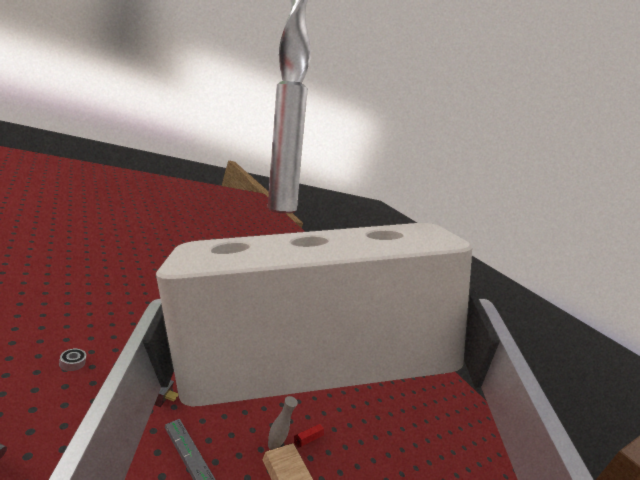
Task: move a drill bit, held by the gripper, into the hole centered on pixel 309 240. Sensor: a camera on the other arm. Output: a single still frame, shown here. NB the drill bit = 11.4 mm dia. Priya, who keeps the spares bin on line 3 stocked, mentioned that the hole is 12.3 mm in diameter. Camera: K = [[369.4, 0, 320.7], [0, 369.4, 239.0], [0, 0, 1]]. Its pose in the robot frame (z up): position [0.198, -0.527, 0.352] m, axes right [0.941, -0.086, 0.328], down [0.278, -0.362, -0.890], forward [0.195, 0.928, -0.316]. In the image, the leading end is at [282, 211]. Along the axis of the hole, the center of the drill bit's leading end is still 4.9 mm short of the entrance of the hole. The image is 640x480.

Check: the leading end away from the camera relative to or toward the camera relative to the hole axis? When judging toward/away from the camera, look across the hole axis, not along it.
Away

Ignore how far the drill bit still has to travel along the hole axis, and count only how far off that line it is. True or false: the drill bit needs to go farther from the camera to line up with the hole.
False

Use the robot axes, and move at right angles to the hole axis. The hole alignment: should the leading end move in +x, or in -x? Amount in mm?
+x, 7.8 mm

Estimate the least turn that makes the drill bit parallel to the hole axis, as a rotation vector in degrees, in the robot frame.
[2, -9, 2]

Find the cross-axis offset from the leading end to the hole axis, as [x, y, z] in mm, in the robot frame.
[7.8, -25.1, 5.3]

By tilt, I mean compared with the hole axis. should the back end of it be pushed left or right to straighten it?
left

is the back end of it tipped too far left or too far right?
right

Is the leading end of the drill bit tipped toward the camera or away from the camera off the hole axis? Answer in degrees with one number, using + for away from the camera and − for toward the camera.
-3

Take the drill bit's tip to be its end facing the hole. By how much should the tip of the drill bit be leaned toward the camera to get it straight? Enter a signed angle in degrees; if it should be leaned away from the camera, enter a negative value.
-3°

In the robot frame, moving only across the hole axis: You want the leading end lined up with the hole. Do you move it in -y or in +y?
-y

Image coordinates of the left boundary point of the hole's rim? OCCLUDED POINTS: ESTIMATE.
[291, 241]

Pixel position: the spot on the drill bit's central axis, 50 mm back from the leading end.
[293, 74]

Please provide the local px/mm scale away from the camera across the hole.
0.9

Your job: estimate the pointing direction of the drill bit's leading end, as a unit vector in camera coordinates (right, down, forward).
[-0.10, 0.97, 0.23]

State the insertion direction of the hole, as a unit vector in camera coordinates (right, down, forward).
[0.04, 0.96, 0.29]

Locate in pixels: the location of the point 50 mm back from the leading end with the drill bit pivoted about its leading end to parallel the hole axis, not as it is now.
[271, 72]

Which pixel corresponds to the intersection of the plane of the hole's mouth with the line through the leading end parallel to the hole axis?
[282, 223]
